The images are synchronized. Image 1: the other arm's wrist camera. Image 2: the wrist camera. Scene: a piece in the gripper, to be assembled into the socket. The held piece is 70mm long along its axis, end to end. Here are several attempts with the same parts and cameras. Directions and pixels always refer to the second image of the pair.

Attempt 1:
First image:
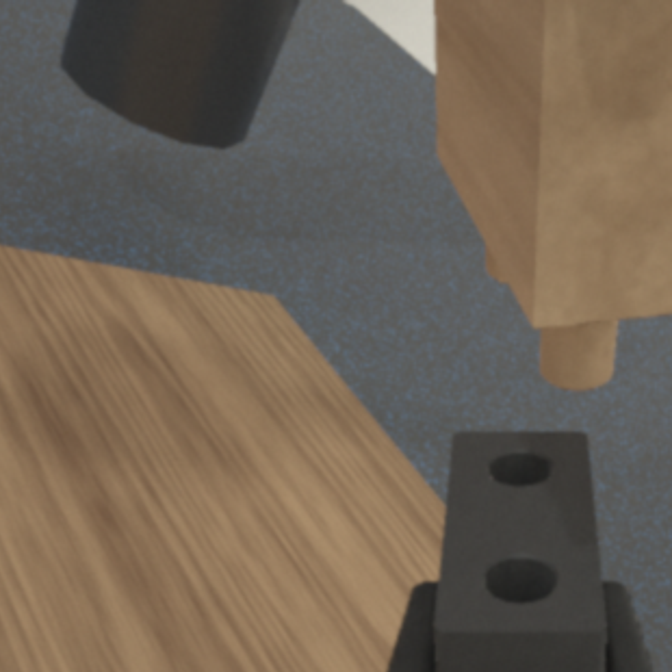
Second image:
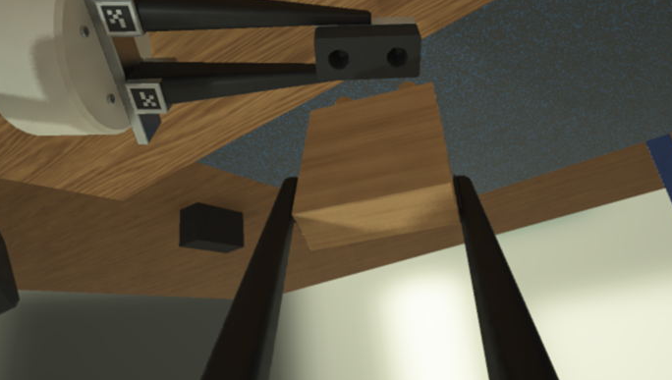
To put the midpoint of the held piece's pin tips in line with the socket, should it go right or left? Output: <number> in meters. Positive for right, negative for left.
-0.001

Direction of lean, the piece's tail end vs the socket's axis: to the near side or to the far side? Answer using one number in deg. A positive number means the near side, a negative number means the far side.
-1

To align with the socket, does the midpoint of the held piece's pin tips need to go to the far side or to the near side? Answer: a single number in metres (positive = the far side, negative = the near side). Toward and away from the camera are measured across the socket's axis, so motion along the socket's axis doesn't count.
-0.003

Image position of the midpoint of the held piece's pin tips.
[376, 97]

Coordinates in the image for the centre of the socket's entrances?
[368, 58]

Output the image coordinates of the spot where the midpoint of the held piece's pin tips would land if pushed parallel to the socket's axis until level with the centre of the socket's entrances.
[371, 64]

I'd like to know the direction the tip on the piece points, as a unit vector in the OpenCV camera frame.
[0.00, -0.62, 0.79]

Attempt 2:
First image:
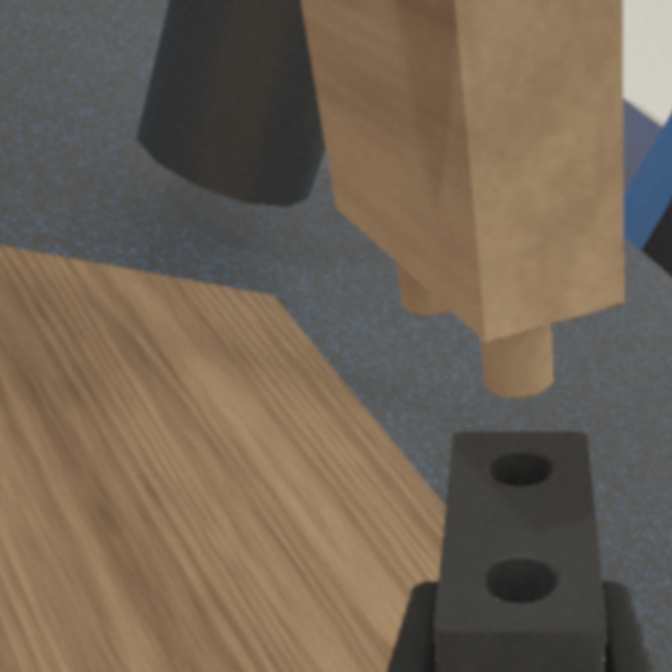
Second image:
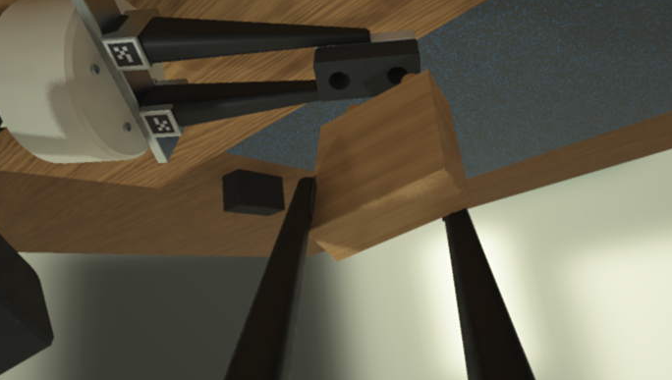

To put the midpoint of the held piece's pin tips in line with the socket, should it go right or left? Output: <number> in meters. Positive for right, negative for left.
-0.006

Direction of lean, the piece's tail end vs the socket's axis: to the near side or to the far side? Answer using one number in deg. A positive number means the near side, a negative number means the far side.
4

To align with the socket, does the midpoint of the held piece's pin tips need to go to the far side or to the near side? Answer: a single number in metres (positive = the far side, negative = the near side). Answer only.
0.007

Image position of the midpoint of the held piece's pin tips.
[383, 97]

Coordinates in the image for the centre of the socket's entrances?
[368, 78]

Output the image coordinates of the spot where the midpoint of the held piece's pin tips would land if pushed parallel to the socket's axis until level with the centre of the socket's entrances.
[380, 65]

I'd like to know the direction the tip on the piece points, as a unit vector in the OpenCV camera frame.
[0.00, -0.62, 0.79]

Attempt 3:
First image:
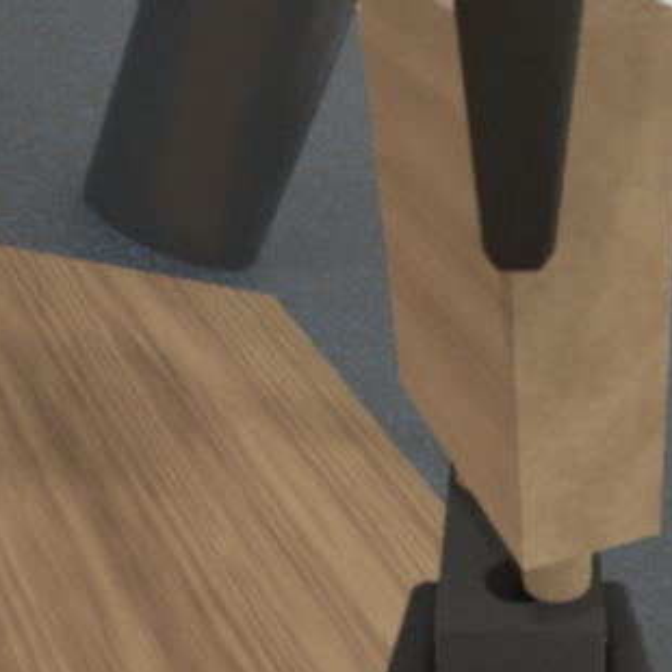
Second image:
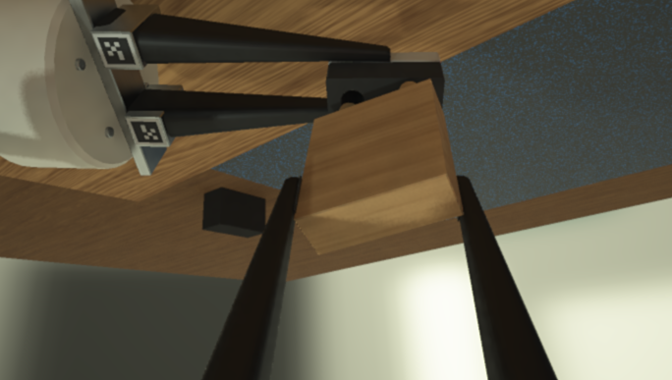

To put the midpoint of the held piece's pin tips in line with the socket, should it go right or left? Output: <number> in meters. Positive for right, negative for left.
0.003

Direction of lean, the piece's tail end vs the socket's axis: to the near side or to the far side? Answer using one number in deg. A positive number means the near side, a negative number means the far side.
2

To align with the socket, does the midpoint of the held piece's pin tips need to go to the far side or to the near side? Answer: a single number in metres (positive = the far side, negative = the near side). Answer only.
0.000

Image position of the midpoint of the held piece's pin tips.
[379, 100]

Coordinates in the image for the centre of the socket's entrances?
[385, 100]

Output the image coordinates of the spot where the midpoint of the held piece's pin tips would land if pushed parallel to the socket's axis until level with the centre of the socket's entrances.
[379, 100]

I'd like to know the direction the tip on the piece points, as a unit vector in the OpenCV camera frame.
[0.01, -0.59, 0.81]

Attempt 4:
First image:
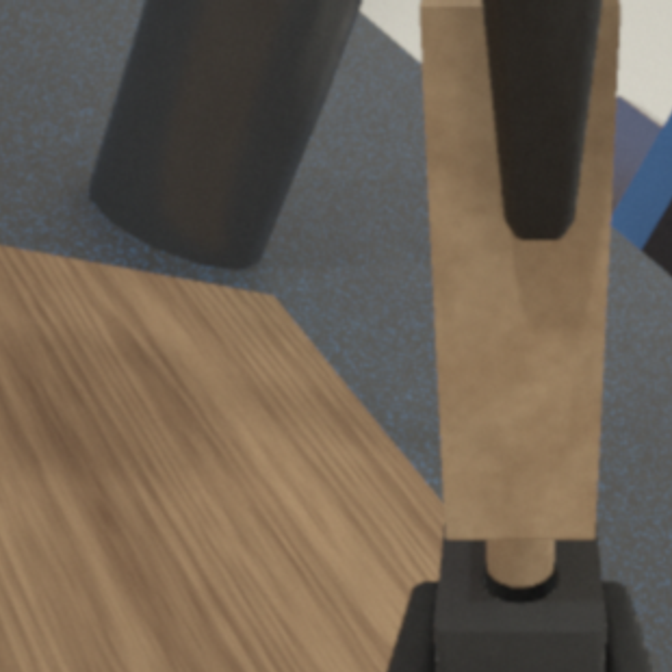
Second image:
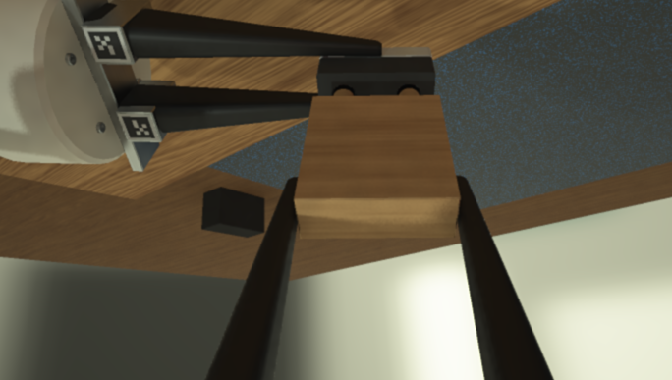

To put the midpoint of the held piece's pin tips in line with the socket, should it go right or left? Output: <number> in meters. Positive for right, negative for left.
0.000

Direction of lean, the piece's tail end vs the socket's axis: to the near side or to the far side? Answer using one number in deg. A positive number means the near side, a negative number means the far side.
0

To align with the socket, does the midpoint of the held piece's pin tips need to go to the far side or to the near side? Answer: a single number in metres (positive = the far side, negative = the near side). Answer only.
0.000

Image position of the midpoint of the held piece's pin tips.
[376, 97]

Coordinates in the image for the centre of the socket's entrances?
[376, 95]

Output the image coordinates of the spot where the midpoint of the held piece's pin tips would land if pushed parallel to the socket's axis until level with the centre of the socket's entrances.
[376, 95]

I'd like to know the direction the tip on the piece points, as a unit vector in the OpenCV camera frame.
[0.00, -0.62, 0.79]
